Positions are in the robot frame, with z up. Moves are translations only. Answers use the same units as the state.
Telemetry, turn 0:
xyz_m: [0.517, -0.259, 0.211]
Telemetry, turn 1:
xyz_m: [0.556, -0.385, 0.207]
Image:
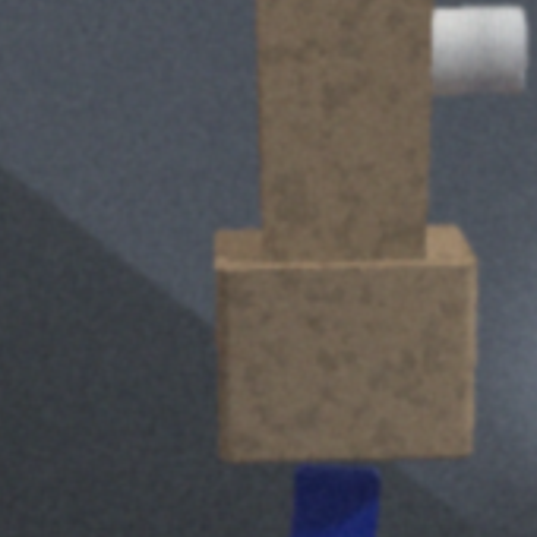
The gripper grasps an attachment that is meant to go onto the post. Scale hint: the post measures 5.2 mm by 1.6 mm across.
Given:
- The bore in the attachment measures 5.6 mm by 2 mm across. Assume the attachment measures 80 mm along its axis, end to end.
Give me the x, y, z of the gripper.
[0.556, -0.385, 0.207]
